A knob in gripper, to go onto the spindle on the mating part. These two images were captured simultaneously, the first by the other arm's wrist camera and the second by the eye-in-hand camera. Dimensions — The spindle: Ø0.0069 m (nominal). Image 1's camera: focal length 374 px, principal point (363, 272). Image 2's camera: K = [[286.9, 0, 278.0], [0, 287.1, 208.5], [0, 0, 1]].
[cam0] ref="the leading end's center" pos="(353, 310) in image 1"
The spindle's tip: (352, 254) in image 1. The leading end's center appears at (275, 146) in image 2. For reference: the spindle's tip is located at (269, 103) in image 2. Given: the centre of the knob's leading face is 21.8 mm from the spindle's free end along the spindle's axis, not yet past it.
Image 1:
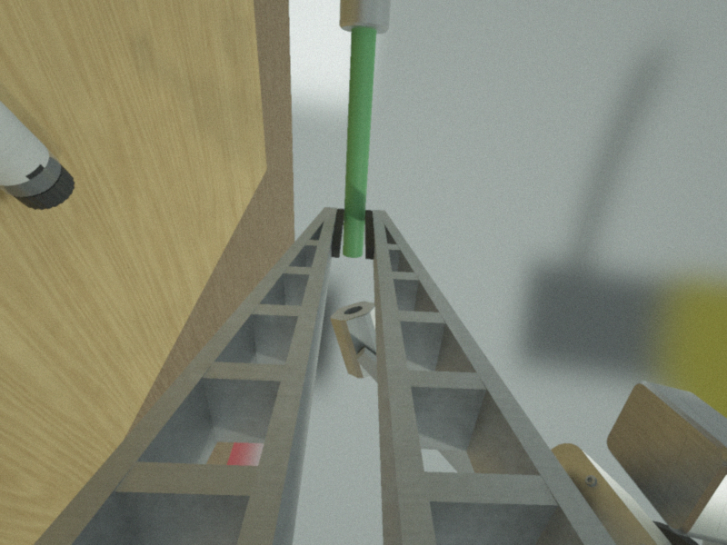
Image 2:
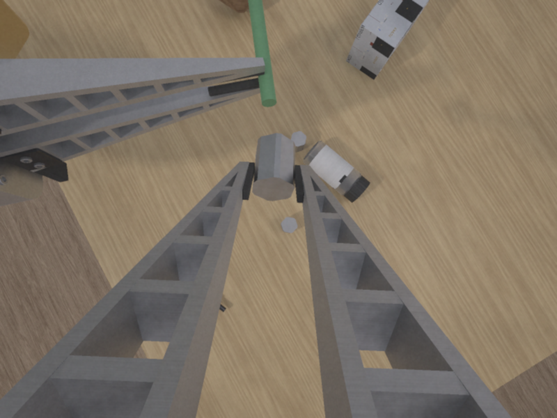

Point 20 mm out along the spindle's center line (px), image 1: (350, 305)
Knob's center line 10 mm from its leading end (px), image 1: (360, 335)
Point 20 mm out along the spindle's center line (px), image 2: (274, 144)
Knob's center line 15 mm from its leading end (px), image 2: (273, 174)
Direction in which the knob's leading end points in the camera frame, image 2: [0.04, -0.87, 0.49]
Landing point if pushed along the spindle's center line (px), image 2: (269, 101)
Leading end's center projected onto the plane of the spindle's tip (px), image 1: (356, 254)

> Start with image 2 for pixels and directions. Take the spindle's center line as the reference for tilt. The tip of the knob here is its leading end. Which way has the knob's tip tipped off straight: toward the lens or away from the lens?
Away from the lens, by 20°.

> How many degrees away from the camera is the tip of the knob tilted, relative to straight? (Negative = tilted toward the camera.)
20°

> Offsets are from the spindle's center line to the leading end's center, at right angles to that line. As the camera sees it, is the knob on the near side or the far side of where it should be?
the near side

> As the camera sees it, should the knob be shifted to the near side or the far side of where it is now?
the far side

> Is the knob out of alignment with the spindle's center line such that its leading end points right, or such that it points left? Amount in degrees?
8° right

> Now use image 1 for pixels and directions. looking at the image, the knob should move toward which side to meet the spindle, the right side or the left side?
the left side

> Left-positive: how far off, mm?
-1 mm

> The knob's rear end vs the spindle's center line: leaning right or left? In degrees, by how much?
19° right

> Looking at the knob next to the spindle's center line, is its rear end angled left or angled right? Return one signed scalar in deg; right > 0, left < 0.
19
